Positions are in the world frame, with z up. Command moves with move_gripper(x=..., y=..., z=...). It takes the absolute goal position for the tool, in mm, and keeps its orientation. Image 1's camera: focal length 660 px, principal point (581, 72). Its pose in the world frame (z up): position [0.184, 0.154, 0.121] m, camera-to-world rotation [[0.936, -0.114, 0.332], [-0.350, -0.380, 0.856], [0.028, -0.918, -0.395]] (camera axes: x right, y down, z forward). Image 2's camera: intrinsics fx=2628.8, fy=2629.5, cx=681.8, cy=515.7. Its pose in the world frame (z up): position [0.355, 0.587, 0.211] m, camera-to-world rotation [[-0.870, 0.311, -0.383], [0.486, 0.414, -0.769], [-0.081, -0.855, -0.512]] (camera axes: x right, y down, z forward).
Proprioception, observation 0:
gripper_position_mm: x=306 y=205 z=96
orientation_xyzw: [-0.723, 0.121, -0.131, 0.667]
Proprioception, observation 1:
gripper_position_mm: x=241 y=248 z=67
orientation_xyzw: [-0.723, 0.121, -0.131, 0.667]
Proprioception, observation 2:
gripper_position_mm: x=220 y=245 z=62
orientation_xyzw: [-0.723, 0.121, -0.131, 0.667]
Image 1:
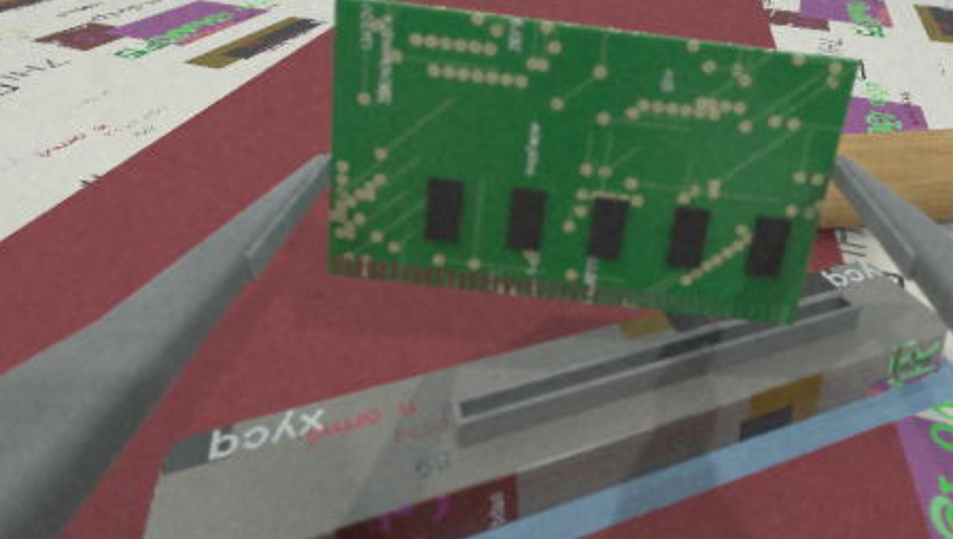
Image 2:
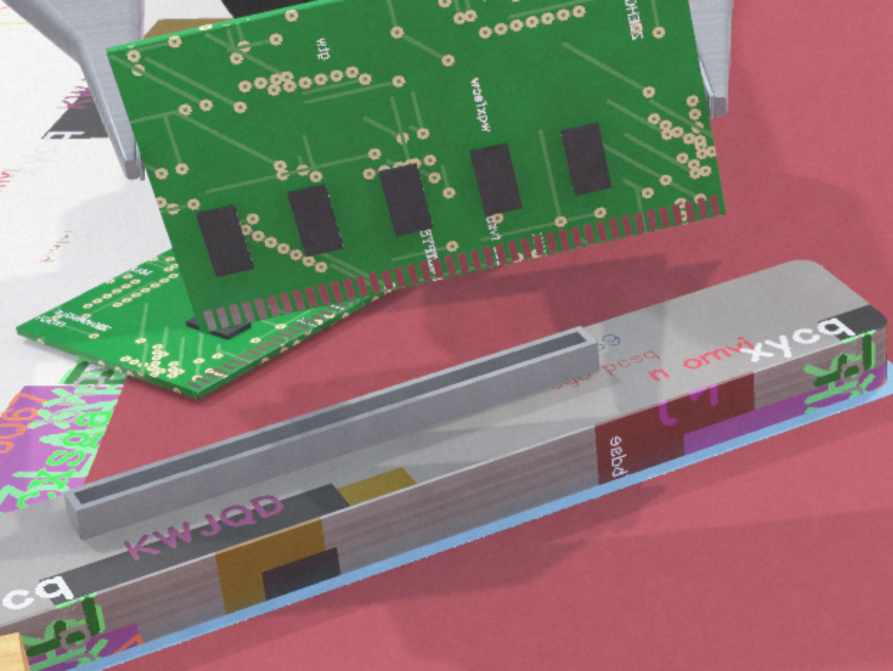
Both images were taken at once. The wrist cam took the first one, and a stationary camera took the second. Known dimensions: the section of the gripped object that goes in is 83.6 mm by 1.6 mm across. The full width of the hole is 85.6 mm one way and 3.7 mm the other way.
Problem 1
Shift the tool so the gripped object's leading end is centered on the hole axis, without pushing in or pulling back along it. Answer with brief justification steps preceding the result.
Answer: Now at x=220 y=245 z=62
Move by x=23 y=0 z=0
x: 220 + 23 = 243
y: 245 + 0 = 245
z: 62 + 0 = 62
=> move_gripper(x=243, y=245, z=62)
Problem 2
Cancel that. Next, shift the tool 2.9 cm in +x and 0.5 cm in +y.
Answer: move_gripper(x=249, y=250, z=62)
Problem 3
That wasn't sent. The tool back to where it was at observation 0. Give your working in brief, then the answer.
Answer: Now at x=220 y=245 z=62
Move by x=86 y=-40 z=34
x: 220 + 86 = 306
y: 245 - 40 = 205
z: 62 + 34 = 96
=> move_gripper(x=306, y=205, z=96)
